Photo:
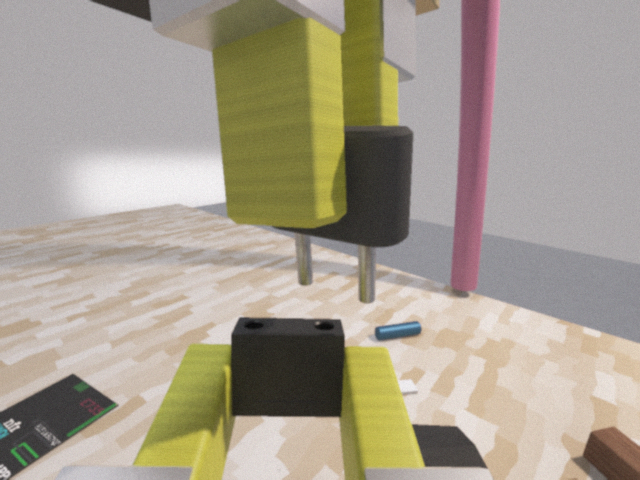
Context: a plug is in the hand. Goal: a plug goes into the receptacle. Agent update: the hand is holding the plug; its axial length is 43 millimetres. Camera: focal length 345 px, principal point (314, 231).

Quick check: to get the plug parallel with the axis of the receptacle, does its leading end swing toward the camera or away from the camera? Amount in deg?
toward, 12 degrees

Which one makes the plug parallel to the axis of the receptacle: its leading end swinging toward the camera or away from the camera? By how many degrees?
toward, 12 degrees

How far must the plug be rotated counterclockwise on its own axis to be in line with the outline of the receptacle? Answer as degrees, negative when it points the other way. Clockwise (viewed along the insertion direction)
35

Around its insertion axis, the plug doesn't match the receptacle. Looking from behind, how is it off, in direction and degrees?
Clockwise by 35°

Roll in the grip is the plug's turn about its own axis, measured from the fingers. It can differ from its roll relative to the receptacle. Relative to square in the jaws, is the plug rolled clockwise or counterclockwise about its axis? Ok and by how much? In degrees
counterclockwise, 1 degree

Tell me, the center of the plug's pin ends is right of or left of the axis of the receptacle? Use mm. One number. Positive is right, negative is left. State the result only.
12

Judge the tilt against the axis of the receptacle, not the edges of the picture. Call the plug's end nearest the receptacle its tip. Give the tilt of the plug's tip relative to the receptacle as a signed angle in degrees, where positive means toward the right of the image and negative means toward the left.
+5°

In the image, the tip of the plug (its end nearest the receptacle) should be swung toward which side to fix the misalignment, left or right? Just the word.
left

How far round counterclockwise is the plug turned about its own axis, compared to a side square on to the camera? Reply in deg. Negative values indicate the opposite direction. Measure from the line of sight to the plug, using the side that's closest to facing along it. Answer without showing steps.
-31
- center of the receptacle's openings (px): (289, 325)
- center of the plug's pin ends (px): (334, 291)
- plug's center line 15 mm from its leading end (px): (332, 240)
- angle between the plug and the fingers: 11 degrees
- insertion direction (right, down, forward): [-0.03, 0.99, 0.16]
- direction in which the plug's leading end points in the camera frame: [0.05, 0.93, 0.36]

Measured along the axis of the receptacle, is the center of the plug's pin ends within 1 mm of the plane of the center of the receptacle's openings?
no
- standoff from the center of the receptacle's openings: 10 mm
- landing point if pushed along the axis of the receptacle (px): (333, 324)
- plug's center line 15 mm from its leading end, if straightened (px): (336, 237)
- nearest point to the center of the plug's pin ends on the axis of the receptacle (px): (289, 291)
